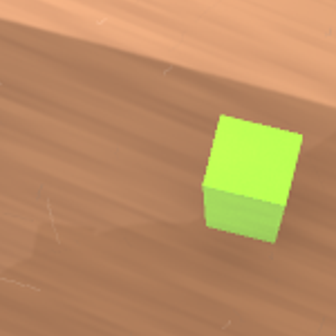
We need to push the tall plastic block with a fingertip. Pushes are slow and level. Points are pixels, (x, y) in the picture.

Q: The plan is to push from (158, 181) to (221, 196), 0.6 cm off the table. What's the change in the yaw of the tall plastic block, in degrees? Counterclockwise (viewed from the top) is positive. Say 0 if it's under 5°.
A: 0
